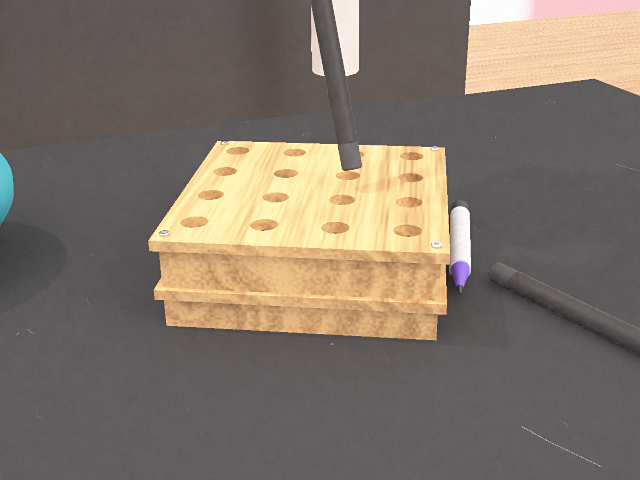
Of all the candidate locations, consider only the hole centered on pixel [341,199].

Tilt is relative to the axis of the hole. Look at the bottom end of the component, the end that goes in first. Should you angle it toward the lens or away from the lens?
away
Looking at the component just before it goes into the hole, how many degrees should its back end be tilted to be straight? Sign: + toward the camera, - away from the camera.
+19°
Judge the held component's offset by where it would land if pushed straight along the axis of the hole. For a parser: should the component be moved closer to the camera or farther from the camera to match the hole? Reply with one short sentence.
It should be moved closer to the camera.
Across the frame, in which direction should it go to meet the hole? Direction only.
left
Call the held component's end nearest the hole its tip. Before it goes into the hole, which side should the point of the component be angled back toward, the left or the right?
It should be angled back toward the left.
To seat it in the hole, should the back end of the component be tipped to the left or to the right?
right
